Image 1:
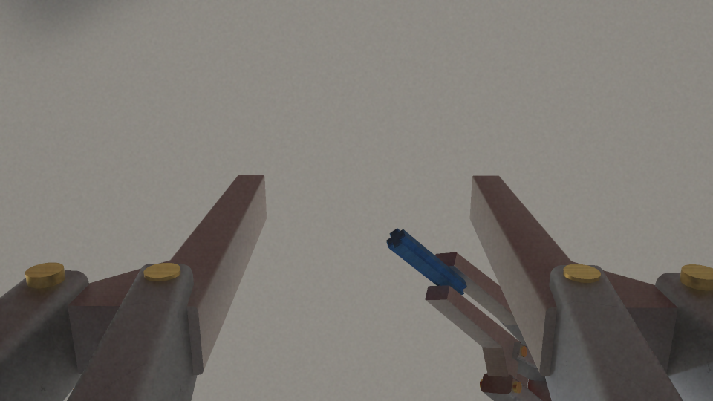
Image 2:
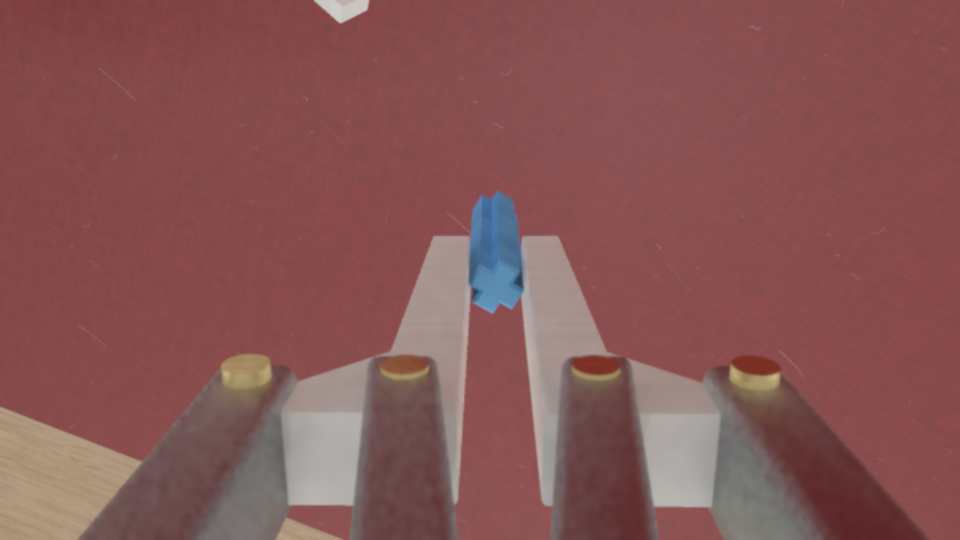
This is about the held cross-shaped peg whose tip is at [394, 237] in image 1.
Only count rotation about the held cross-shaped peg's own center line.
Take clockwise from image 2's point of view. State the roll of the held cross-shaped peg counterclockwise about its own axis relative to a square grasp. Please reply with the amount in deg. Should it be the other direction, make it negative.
-31
